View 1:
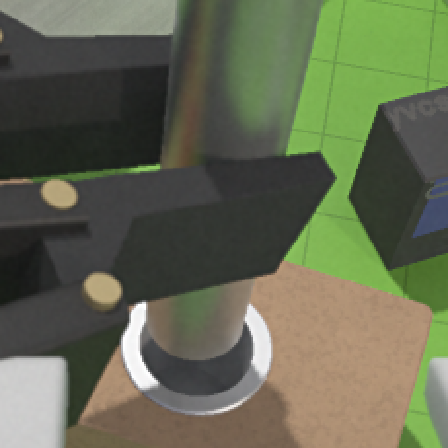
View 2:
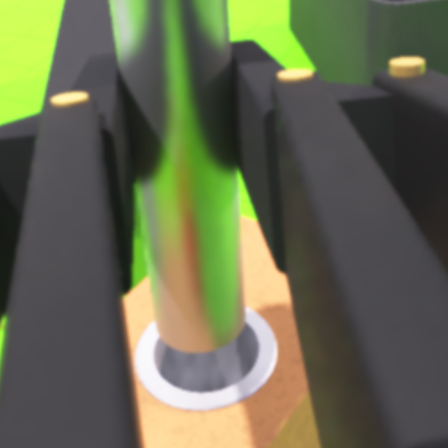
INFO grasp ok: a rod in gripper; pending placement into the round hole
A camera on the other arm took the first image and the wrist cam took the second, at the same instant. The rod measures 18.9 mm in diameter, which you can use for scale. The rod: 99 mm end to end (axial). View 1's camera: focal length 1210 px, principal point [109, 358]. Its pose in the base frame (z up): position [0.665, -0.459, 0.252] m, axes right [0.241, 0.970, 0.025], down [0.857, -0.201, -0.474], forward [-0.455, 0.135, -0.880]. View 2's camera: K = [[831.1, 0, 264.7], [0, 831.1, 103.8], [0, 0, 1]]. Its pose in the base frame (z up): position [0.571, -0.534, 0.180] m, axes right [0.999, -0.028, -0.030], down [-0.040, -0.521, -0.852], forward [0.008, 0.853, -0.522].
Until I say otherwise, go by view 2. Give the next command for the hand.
It's lined up and straight, so slide it straight in.
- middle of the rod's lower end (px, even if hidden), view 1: [193, 321]
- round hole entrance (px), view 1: [196, 344]
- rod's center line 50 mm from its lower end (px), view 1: [221, 160]
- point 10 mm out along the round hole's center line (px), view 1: [201, 319]
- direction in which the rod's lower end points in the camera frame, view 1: [-0.02, 0.47, 0.88]
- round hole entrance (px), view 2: [206, 349]
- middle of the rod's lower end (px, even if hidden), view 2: [201, 323]
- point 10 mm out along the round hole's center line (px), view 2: [203, 315]
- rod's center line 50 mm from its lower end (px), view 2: [181, 120]
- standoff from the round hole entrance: 0.91 cm
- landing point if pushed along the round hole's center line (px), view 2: [204, 354]
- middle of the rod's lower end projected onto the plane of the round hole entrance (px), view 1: [189, 344]
